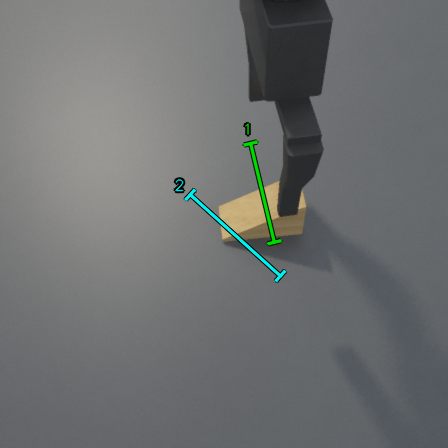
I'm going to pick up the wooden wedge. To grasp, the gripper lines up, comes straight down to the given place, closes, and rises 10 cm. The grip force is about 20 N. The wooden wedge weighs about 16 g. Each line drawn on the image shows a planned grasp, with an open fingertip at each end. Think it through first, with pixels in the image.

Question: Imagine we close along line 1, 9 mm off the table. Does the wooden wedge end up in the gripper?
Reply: Open fingertips: (250, 143) and (274, 242)
Way in: clear.
The fingers overlap it by 14 mm from their tips.
Width at the pads: 27 mm
Once gripped, the pads press on it head-on.
Weight: about 16 g
Center of mass: (271, 211), 3 mm horizontally from the middle of where it's gripped
The pads can hold that.
Answer: Yes
